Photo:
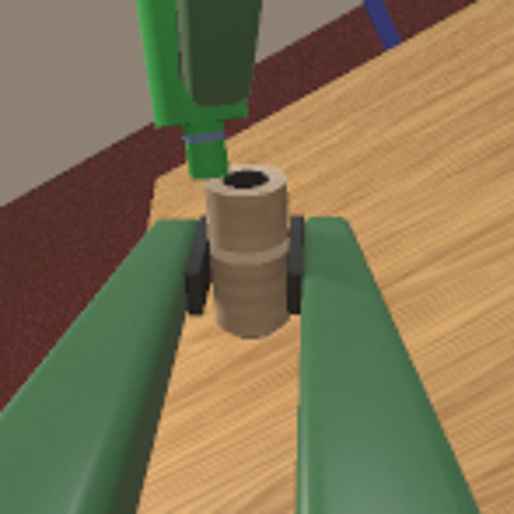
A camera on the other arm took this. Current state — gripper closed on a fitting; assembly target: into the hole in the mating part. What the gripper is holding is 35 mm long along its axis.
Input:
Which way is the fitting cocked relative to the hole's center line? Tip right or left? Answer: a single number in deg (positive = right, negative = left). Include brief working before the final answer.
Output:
Tip at (210, 178)
10 mm back along its center line: (199, 103)
If it were straight, that would be at (205, 106)
The difference has a component of 5.8 px left
At about 7.73 px/mm, that's 5.8 / 7.73 = 0.8 mm
Its tail end leans asin(0.8 / 10) = 5° that way, so its tip points right
Answer: 5
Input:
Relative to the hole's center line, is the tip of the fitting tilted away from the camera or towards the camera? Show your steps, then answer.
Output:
If it were straight, the fitting would be seen about 67° from end-on
It's seen about 87° from end-on
Its tail end leans 87 - 67 = 20° away from the camera, so its tip points towards the camera
Answer: Towards
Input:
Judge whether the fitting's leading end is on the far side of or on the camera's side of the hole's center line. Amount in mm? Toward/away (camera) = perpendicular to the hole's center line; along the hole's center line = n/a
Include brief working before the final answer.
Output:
Tip at (210, 178), hole at (245, 179)
Gap along the axis ≈ 1.0 mm
Pushed straight in, it lands at (211, 185)
Its miss has a component of 4.1 px towards the camera
Scale that way ≈ 2.89 px/mm
Offset = 4.1 / 2.89 = 1.4 mm
Answer: 1.4 mm to the camera's side
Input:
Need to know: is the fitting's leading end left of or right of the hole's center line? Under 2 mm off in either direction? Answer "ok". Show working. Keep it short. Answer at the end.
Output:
Tip at (210, 178), hole at (245, 179)
Gap along the axis ≈ 1.0 mm
Pushed straight in, it lands at (211, 185)
Its miss has a component of 35.0 px left
Scale that way ≈ 7.38 px/mm
Offset = 35.0 / 7.38 = 4.7 mm
Answer: Left
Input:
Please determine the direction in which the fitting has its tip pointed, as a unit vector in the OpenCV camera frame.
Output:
[0.12, 0.98, 0.16]
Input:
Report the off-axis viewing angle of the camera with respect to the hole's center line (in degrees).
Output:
67
